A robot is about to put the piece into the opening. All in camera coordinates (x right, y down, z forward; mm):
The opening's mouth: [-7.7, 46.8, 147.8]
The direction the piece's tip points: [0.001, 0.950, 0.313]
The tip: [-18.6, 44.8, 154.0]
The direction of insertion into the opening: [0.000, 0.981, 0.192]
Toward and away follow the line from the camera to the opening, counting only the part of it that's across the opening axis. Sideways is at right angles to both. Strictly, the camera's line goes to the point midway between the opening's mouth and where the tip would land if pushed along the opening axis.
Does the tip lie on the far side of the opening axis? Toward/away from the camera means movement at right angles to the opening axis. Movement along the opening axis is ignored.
yes
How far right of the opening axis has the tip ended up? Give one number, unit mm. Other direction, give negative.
-10.2
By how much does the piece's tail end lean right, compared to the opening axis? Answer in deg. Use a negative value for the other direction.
-1
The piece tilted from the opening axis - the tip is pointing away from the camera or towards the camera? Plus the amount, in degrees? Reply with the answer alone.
away, 7°
